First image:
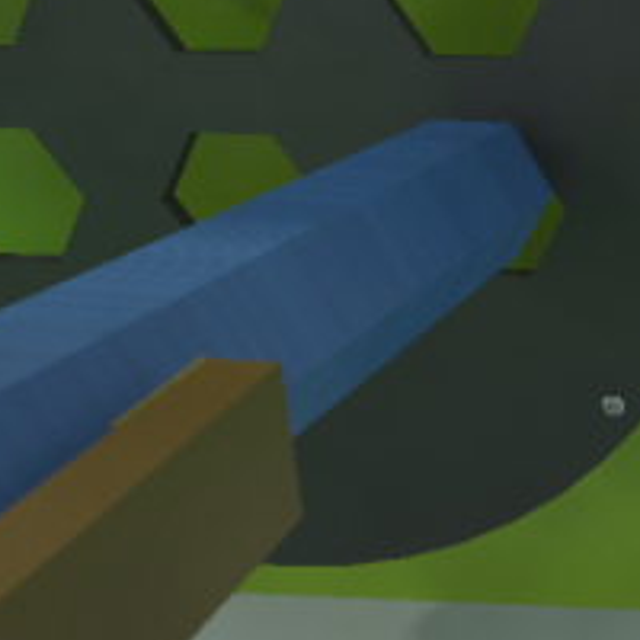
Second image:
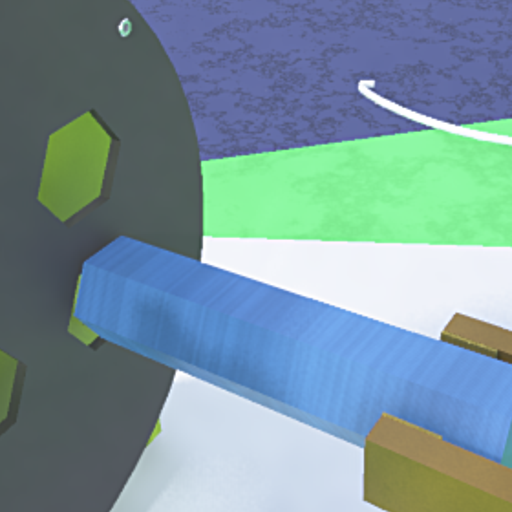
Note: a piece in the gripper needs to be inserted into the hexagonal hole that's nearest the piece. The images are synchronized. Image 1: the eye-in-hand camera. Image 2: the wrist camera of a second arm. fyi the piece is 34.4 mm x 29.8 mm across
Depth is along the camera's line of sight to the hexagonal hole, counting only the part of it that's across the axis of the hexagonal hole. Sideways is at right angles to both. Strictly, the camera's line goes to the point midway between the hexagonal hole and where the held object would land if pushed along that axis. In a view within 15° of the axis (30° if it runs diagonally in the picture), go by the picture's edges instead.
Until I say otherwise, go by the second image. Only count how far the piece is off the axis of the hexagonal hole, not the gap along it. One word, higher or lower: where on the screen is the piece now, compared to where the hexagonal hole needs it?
higher

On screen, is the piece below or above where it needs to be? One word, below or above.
above

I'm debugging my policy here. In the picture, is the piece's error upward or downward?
Upward

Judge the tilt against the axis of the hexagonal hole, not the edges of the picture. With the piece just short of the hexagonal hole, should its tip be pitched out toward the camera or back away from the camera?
Out toward the camera

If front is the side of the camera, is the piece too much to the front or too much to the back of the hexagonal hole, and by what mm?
Too much to the front, 4.3 mm.

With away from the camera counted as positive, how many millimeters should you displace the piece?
4.3 mm
